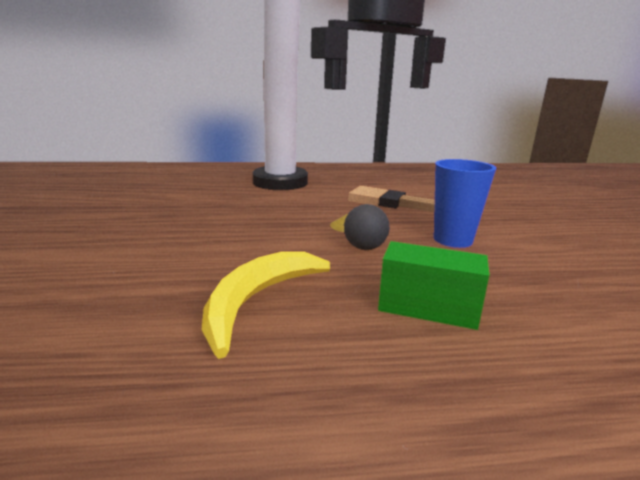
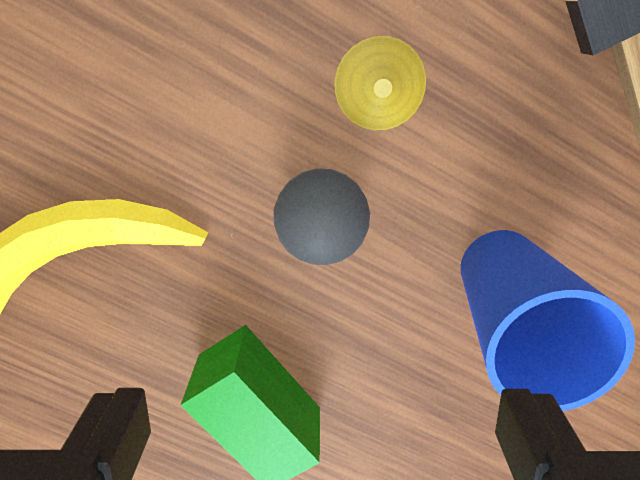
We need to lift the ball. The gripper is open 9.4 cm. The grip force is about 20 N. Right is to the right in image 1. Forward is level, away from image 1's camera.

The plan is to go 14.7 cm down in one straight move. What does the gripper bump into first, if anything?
Nothing
